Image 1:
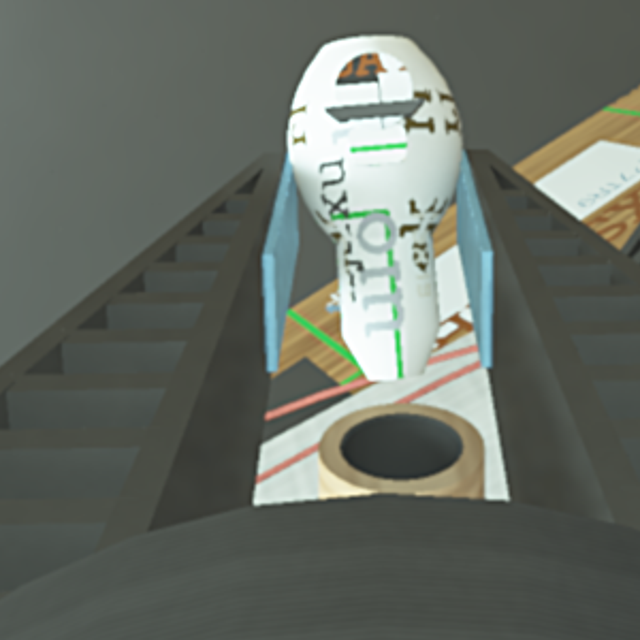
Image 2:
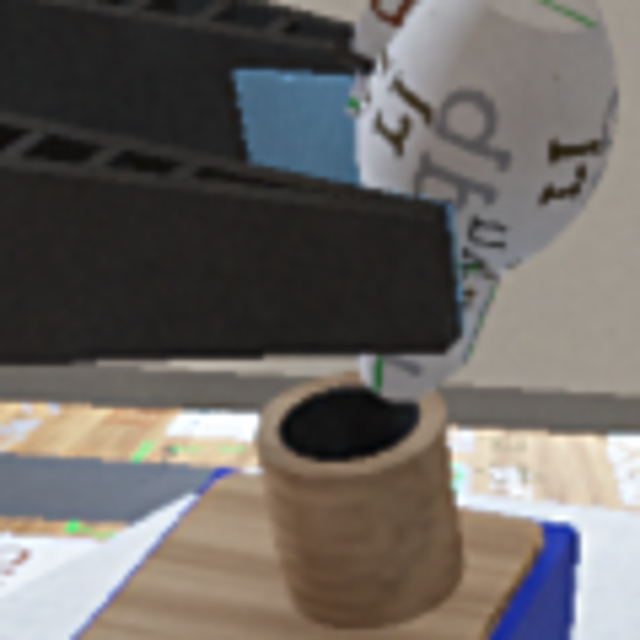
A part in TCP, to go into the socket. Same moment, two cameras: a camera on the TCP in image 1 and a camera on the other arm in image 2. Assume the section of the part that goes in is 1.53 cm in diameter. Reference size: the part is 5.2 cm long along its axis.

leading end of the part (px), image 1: x=396, y=376
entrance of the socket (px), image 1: x=401, y=445
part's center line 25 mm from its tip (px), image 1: x=382, y=214
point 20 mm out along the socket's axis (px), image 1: x=400, y=321
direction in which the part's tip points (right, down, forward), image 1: [0.09, 0.98, -0.19]
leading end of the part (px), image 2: x=394, y=379
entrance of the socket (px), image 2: x=348, y=421
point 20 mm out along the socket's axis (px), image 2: x=326, y=282
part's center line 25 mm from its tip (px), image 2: x=454, y=211
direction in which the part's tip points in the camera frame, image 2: [-0.24, 0.68, 0.69]
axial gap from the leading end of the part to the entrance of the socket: 7 mm
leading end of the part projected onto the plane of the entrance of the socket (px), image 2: x=401, y=428
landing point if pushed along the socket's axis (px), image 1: x=396, y=419
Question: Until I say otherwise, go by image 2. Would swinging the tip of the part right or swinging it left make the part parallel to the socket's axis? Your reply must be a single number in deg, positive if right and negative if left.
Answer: 22
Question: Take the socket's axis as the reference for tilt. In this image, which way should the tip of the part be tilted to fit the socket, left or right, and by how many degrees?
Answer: Right, 22 degrees
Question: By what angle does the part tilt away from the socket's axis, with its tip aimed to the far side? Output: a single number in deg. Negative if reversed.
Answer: 10
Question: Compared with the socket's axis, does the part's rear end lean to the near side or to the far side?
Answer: near side
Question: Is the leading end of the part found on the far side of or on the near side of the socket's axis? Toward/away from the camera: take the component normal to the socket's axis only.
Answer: near side
